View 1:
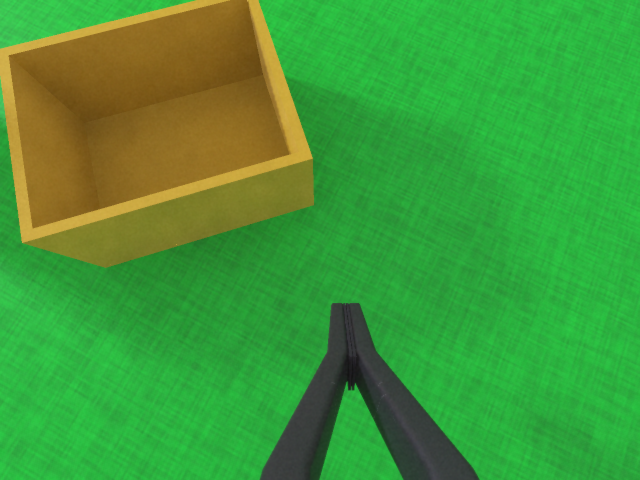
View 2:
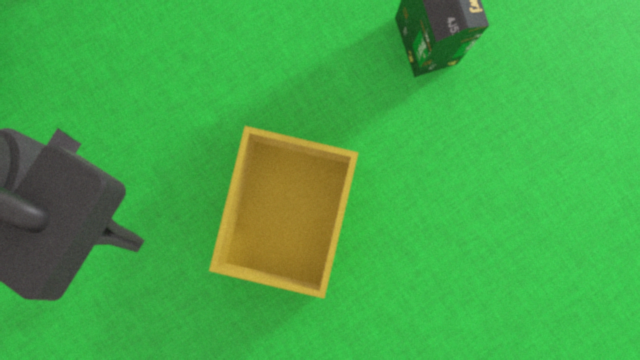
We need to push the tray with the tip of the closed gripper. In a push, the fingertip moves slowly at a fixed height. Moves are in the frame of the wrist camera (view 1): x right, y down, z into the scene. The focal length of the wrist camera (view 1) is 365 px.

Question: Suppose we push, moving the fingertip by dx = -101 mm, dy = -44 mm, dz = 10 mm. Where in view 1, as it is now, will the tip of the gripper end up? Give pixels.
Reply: (80, 197)

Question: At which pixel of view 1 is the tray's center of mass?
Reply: (178, 142)

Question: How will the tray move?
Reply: It slides, and turns clockwise by about 20° (seen from above).

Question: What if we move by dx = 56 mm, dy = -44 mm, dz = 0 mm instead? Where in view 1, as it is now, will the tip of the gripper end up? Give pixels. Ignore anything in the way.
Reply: (501, 193)

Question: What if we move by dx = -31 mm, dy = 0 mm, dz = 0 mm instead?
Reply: (259, 317)

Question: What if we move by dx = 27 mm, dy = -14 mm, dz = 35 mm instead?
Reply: (398, 271)
